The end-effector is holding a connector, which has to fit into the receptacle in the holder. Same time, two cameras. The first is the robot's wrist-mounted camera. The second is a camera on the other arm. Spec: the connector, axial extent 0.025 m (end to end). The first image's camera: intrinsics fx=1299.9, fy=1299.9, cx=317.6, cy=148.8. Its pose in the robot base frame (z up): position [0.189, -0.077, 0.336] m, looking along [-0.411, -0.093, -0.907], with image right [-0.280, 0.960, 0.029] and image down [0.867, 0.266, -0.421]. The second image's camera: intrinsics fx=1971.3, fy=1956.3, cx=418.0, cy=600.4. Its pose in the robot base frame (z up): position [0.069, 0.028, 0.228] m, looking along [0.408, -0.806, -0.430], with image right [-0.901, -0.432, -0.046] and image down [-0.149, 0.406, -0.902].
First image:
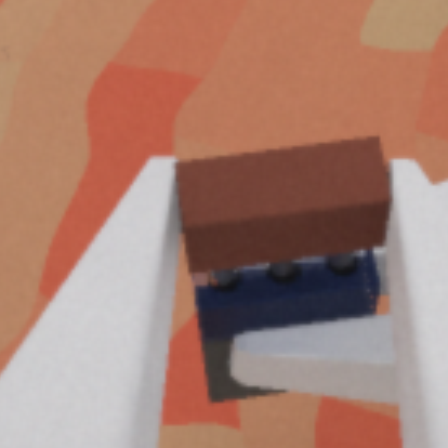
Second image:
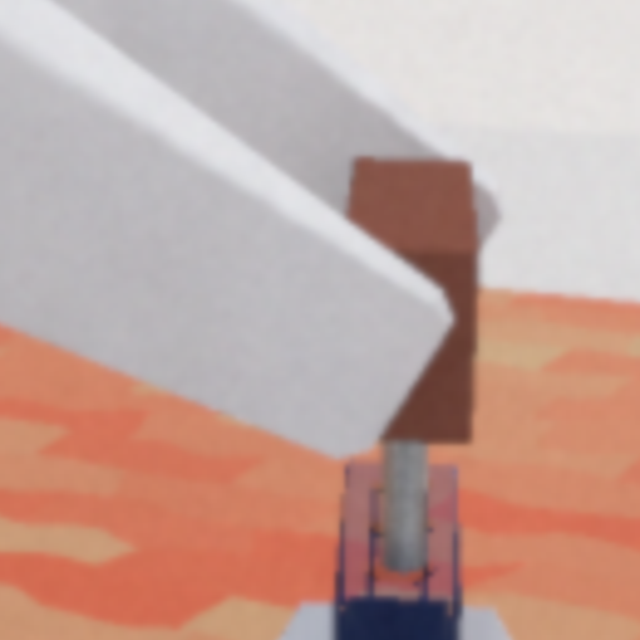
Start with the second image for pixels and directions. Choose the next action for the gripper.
It's lined up and straight, so push it straight in.
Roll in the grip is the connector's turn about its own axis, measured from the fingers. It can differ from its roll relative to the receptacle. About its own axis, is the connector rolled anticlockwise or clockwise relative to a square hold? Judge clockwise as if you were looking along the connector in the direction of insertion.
Anticlockwise
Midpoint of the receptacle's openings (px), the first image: (284, 267)
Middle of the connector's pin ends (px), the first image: (282, 265)
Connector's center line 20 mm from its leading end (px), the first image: (282, 198)
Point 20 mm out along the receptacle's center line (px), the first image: (285, 200)
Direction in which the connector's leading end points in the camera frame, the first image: [-0.03, 0.49, 0.87]
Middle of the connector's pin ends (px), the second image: (403, 519)
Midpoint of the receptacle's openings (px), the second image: (399, 522)
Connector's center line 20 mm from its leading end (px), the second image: (410, 263)
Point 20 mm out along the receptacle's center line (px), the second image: (406, 266)
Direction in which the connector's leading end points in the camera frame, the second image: [-0.03, 0.90, 0.44]
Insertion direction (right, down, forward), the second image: [-0.03, 0.90, 0.44]
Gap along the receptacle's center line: 0.2 mm
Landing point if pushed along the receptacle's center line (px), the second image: (403, 521)
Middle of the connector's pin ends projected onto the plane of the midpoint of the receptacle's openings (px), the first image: (282, 265)
